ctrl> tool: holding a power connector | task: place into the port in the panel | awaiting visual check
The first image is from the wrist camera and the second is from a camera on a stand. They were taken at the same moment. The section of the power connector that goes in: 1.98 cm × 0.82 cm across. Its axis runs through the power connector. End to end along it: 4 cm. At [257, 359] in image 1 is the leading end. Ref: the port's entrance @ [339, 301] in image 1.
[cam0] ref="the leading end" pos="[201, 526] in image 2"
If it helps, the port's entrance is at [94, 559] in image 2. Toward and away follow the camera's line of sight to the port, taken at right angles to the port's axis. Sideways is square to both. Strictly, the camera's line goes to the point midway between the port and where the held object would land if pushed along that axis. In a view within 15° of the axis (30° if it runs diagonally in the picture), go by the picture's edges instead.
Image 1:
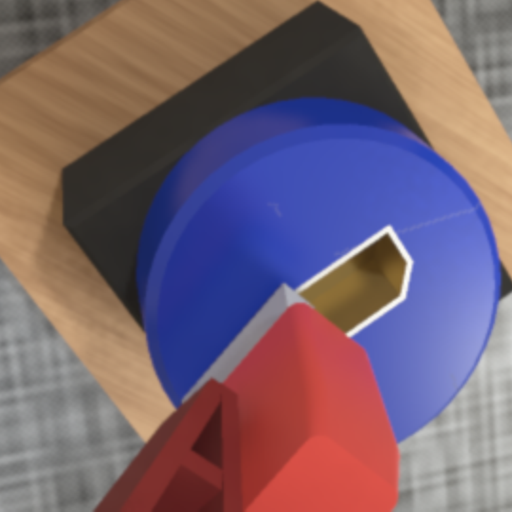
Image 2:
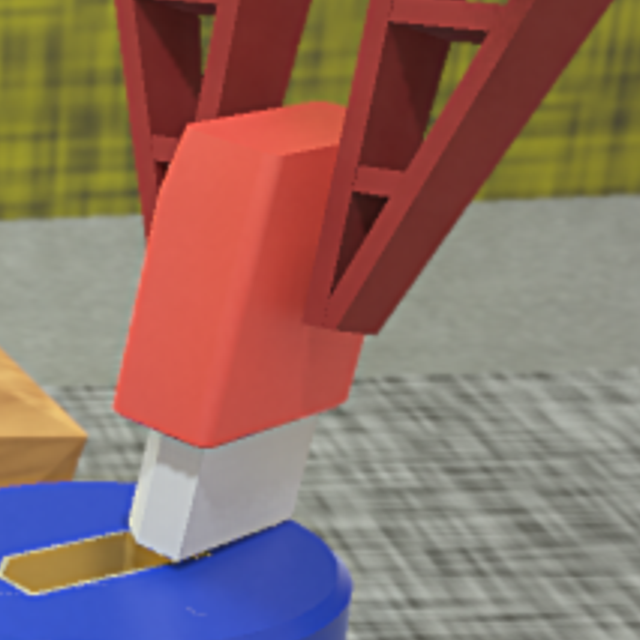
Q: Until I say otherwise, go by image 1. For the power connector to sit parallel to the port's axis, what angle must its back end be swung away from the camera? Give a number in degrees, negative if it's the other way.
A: 6
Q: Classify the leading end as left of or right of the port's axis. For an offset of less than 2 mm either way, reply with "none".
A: Left
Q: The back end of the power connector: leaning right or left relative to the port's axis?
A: Left
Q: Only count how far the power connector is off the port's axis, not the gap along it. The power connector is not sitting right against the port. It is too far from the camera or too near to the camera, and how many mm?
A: Too far from the camera, by 1 mm.
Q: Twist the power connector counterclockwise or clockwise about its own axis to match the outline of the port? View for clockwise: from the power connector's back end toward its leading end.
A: Clockwise
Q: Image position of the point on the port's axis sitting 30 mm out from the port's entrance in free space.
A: [415, 427]
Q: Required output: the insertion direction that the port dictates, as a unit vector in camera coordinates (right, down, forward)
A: [-0.23, -0.20, 0.95]
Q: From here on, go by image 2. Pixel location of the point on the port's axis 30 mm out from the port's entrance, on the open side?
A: [112, 257]
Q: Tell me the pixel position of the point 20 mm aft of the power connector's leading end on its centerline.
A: [248, 336]
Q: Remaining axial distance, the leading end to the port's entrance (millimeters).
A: 1 mm
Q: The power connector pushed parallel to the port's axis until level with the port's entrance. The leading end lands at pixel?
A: [200, 537]
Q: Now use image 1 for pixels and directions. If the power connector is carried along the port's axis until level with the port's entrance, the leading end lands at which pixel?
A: [255, 355]
